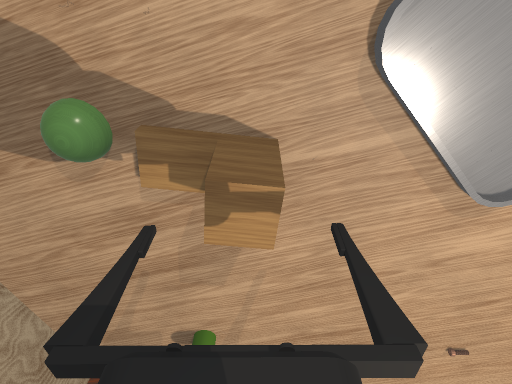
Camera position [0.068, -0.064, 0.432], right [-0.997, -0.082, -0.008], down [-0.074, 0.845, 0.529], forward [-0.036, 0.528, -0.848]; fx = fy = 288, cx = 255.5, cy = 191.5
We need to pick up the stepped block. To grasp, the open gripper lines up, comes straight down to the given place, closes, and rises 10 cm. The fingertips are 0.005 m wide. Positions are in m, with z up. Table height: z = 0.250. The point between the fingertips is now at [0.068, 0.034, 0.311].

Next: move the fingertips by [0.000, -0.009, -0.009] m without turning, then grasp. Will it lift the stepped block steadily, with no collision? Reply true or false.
true

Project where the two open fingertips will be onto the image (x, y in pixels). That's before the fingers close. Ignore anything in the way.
[159, 205] and [331, 202]
